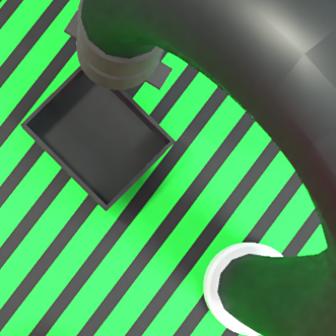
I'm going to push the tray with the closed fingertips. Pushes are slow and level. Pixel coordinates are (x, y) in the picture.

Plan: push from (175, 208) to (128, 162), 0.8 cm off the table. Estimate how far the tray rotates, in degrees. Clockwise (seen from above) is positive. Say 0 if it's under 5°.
0
